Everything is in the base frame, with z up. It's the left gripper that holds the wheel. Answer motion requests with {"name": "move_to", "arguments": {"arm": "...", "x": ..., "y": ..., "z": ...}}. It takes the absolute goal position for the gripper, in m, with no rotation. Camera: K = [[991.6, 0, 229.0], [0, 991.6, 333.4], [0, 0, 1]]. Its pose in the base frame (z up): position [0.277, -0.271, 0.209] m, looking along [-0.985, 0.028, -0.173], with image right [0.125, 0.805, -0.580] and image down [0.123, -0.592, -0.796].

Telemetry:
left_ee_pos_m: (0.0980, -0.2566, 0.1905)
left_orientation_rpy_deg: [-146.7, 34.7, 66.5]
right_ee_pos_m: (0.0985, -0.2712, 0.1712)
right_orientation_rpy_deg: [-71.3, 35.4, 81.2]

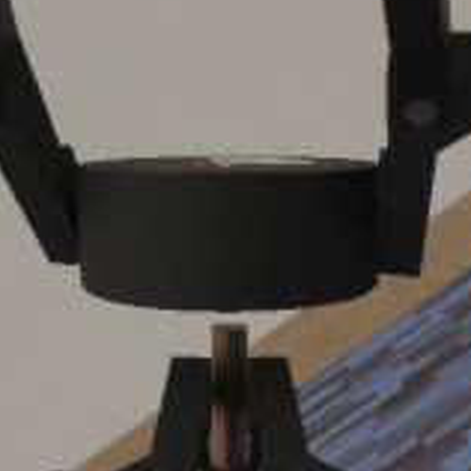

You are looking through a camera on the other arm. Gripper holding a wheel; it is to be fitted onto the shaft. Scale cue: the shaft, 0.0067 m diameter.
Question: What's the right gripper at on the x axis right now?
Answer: 0.0985 m
